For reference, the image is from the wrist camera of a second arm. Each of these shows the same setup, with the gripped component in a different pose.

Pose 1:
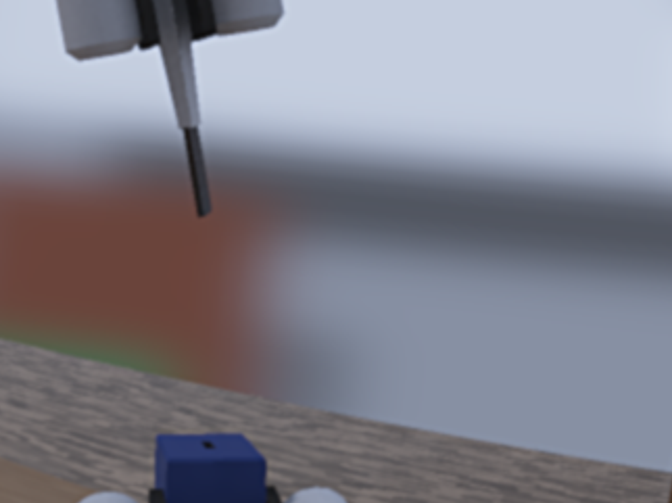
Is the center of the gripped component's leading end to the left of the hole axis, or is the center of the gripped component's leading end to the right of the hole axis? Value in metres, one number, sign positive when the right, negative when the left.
-0.0009

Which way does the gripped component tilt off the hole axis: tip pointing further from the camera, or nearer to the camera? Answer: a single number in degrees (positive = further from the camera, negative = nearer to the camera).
+11.7

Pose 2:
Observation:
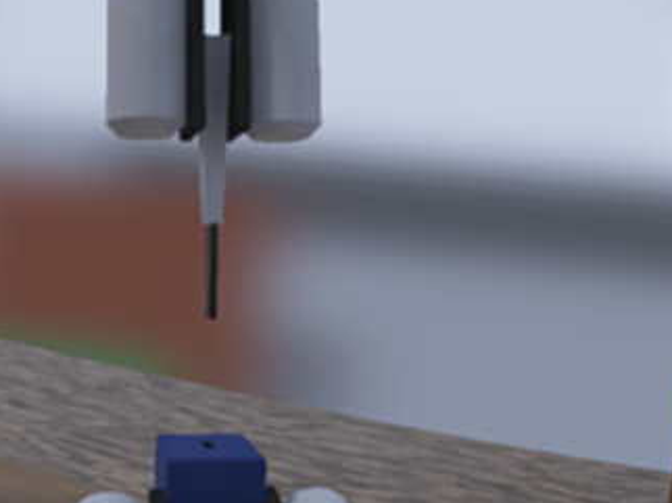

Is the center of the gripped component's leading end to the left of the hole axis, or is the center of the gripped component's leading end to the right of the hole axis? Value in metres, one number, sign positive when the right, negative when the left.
0.0000

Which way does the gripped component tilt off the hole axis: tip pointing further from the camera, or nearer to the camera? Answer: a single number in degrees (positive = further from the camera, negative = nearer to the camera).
0.0

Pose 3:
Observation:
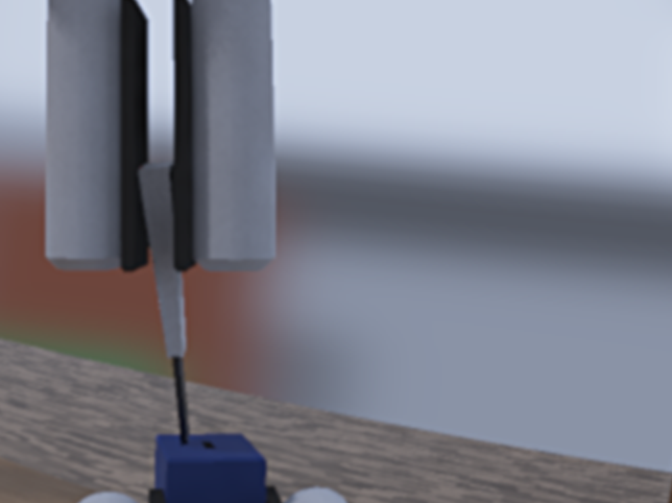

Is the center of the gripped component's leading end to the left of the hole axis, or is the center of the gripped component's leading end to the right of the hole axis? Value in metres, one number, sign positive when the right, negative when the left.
-0.0029

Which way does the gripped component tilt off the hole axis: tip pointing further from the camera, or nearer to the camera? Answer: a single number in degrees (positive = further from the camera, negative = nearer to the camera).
+10.1

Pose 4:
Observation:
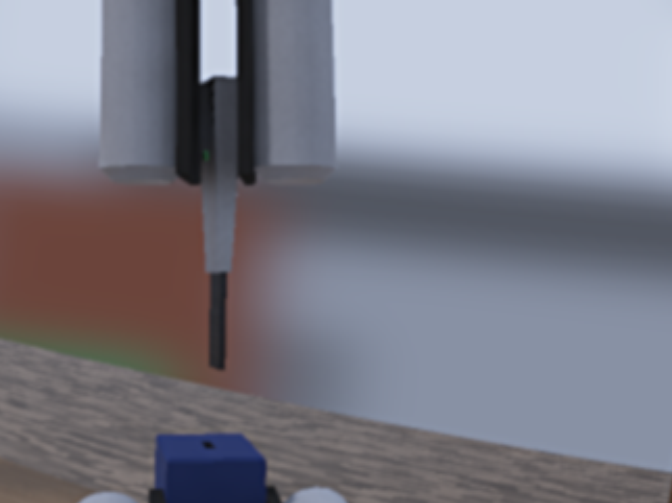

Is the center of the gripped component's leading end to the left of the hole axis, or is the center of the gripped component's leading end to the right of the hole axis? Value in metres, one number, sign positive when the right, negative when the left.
+0.0008

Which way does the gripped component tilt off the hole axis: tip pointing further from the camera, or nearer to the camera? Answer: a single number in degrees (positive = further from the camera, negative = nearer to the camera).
0.0
